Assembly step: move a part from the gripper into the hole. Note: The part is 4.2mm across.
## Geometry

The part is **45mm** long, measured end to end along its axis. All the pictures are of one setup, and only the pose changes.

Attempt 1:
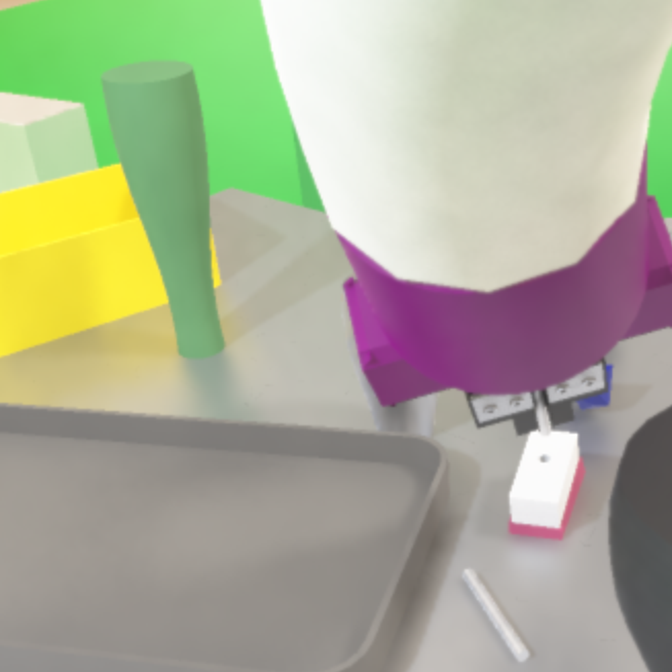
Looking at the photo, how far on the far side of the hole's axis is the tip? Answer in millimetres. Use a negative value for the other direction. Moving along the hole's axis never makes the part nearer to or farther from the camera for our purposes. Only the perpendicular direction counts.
-5.4
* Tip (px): [545, 431]
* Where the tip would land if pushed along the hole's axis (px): [548, 467]

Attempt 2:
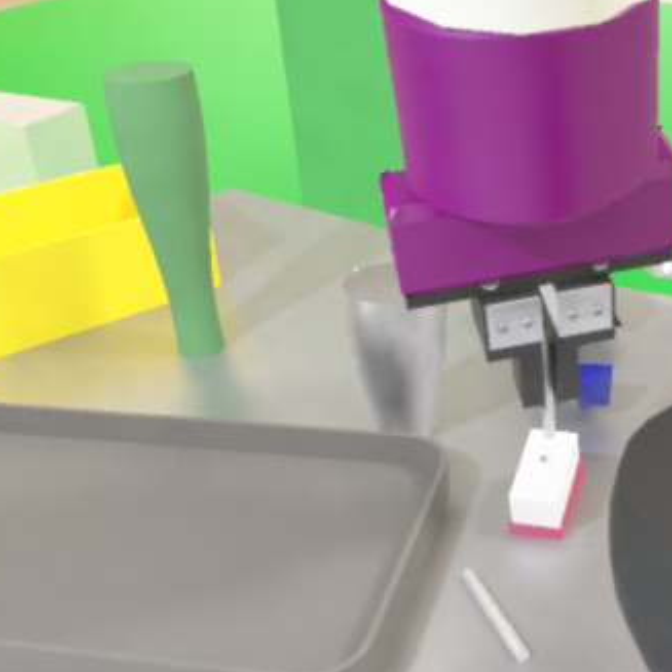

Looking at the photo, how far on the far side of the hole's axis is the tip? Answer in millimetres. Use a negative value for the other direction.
-3.1
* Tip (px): [549, 435]
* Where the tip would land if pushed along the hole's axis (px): [551, 463]

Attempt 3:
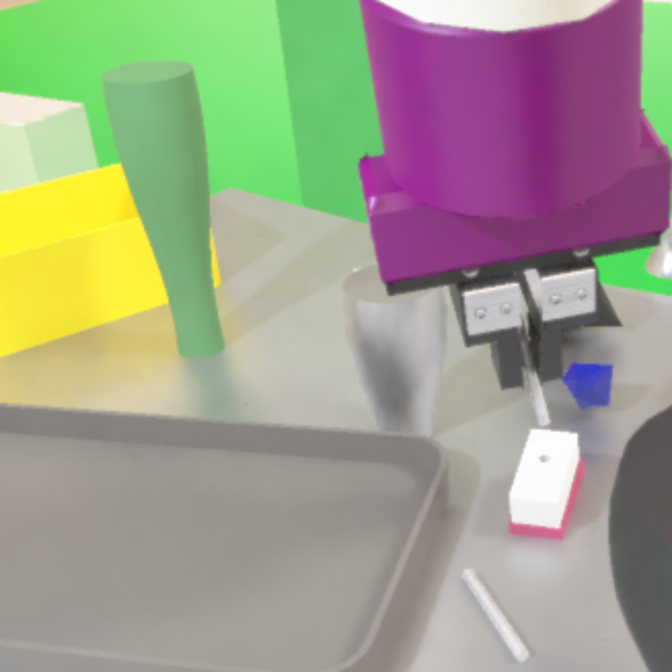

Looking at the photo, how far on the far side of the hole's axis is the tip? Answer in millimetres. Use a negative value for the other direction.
-3.0
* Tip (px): [544, 423]
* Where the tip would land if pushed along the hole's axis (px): [547, 463]

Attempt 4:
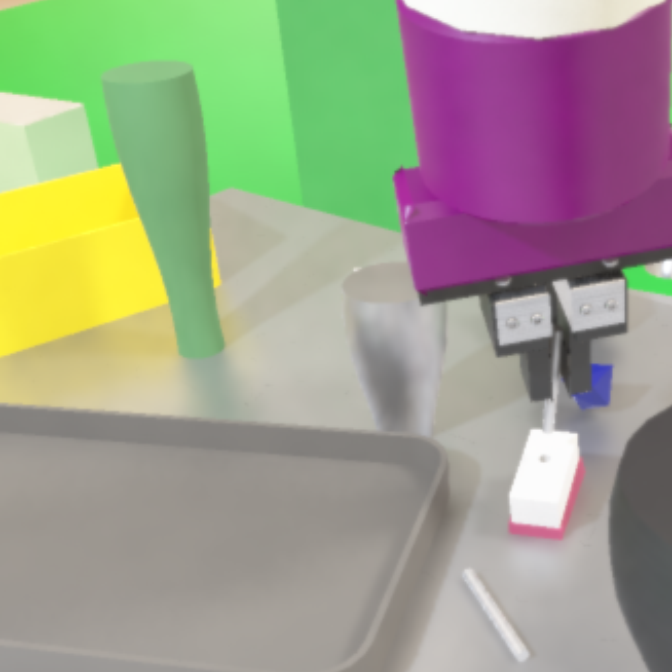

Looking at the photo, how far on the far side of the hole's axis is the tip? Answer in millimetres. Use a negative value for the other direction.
1.6
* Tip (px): [547, 430]
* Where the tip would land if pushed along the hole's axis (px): [549, 454]

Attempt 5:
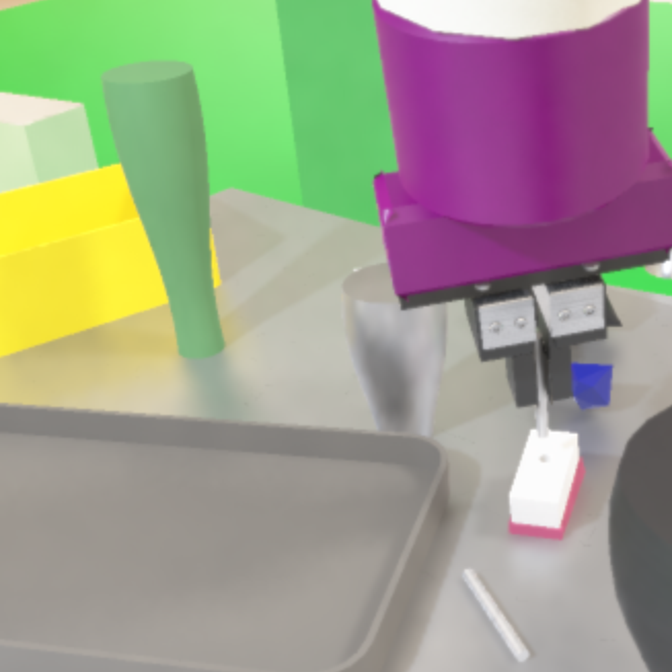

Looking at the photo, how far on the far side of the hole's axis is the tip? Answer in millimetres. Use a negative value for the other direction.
0.0
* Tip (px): [542, 434]
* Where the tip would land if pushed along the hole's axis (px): [544, 457]

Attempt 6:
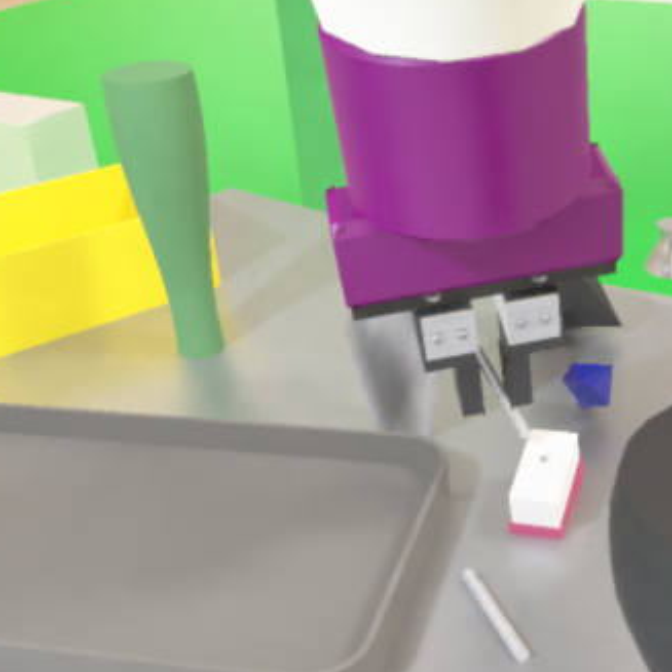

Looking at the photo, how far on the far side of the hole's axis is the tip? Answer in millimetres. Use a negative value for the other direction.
6.7
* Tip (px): [525, 434]
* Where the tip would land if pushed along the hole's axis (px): [526, 446]

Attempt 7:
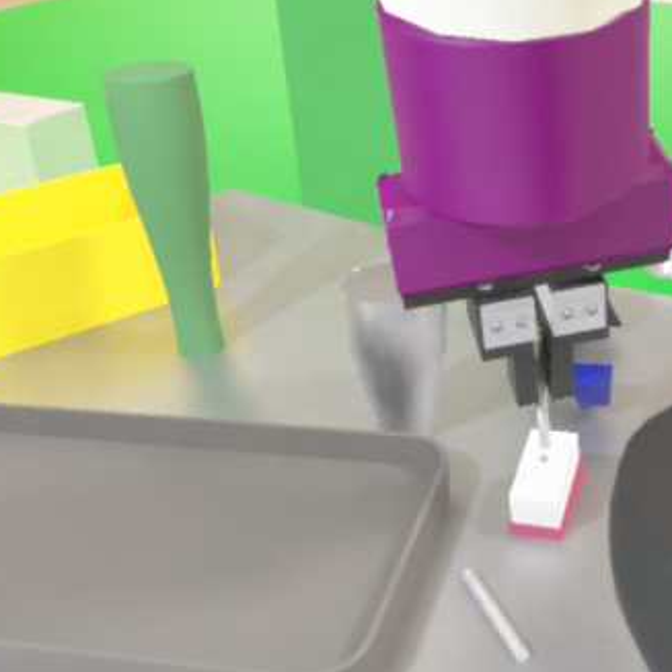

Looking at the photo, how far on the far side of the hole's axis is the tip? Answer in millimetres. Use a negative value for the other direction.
-8.3
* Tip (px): [546, 448]
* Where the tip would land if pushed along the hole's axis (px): [547, 473]

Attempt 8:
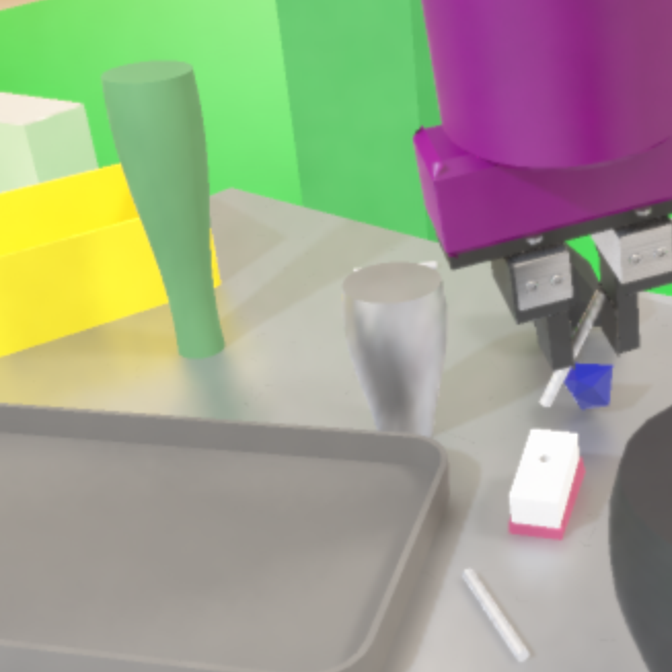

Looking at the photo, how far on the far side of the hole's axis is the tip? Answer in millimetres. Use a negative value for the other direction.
-5.2
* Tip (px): [544, 403]
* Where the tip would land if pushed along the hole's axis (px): [549, 467]
